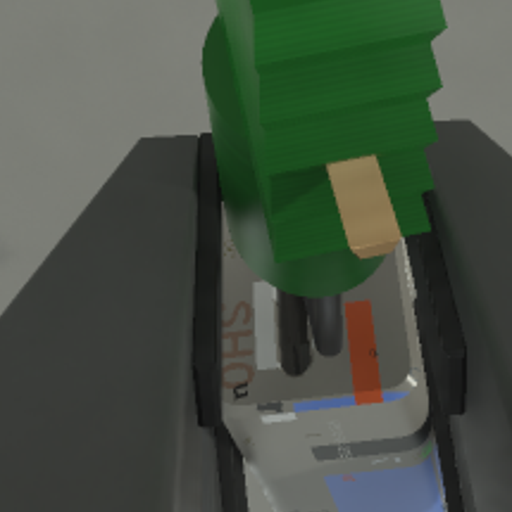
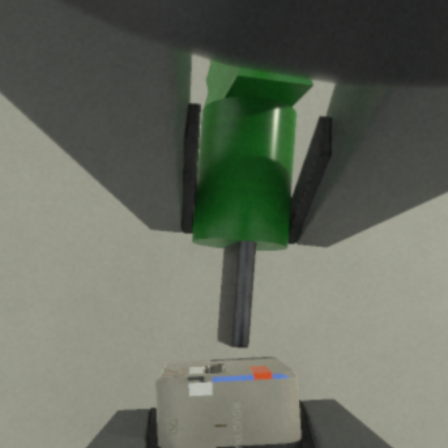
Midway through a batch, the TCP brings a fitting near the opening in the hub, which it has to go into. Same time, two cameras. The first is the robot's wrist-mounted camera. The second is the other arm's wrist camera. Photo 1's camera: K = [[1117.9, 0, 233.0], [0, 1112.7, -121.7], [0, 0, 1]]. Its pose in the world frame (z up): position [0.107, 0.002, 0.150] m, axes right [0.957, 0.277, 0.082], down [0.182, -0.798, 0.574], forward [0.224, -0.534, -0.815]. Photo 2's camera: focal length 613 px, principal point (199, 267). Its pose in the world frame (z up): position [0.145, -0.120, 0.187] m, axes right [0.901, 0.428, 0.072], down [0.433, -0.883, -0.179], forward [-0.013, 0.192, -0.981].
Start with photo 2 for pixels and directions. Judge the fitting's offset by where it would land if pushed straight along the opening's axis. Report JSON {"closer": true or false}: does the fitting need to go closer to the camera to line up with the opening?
{"closer": false}
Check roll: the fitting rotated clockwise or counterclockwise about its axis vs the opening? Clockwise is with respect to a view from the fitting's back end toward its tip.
Counterclockwise
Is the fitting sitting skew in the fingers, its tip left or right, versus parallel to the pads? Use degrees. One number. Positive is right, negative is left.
1
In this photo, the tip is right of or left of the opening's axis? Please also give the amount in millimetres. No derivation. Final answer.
Right, 3.7 mm
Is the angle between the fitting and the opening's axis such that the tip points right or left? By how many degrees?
Left, 7°
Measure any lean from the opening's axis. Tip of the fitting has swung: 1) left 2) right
1
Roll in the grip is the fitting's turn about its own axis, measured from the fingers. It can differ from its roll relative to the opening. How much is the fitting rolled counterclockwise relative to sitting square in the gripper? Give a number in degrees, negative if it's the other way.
9
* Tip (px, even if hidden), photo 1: (314, 289)
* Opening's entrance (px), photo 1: (290, 301)
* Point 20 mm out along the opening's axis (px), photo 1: (259, 220)
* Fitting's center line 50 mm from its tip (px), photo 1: (297, 25)
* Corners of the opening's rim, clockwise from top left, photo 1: (272, 238), (300, 235), (311, 371), (280, 374)
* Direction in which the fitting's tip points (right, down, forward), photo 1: [0.08, 0.73, 0.68]
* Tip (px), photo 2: (231, 344)
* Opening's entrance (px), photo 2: (213, 367)
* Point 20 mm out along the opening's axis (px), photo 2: (208, 264)
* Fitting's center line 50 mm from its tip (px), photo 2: (250, 89)
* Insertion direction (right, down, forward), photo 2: [0.05, 1.00, -0.05]
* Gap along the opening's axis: 4.4 mm
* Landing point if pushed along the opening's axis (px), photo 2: (233, 367)
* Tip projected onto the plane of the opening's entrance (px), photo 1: (320, 306)
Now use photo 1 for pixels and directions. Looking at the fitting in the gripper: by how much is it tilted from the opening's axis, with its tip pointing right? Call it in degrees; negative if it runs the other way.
-7
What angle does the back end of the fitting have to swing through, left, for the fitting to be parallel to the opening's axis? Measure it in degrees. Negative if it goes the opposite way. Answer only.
7
